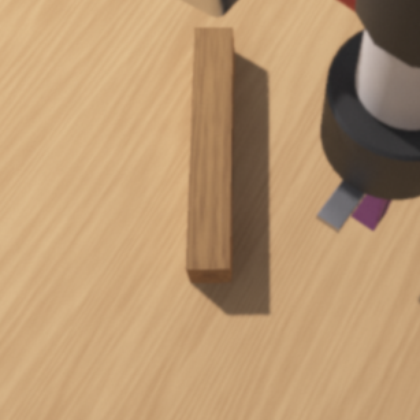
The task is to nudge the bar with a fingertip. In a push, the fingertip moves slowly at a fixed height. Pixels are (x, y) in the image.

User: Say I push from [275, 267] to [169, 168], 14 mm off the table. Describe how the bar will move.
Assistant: It slides, and turns clockwise by about 35° (seen from above).
